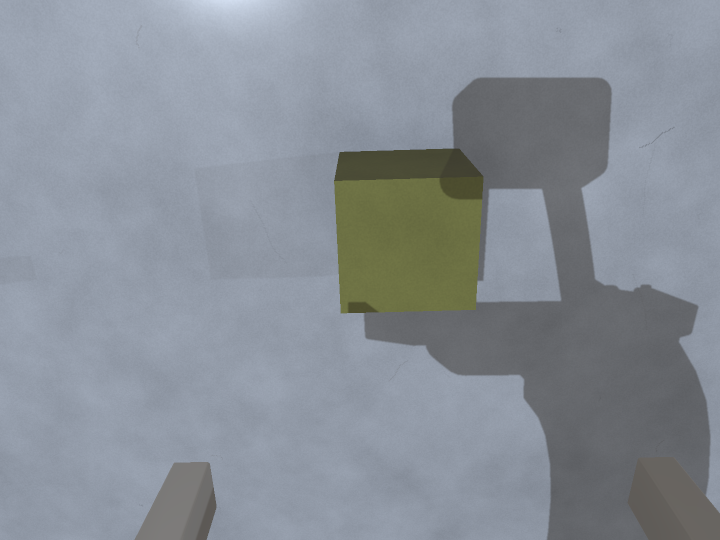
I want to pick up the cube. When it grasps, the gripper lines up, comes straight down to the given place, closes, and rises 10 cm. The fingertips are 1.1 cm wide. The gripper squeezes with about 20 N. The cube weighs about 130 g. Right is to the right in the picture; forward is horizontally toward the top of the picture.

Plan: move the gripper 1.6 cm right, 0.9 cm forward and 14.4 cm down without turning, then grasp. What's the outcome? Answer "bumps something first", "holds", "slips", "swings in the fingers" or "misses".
holds

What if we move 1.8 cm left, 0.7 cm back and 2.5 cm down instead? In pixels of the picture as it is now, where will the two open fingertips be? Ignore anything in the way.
(164, 426) and (496, 422)

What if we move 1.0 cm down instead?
(225, 447) and (609, 443)

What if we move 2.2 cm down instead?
(238, 410) and (587, 406)

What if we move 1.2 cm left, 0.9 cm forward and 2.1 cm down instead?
(174, 381) and (536, 376)
